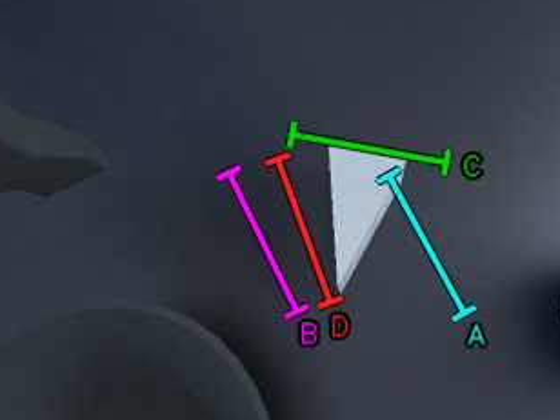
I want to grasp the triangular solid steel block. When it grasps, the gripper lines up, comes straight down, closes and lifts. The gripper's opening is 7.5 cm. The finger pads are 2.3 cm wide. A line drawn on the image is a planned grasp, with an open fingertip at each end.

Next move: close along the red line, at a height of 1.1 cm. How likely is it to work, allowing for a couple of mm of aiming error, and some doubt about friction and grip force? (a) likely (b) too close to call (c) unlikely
a
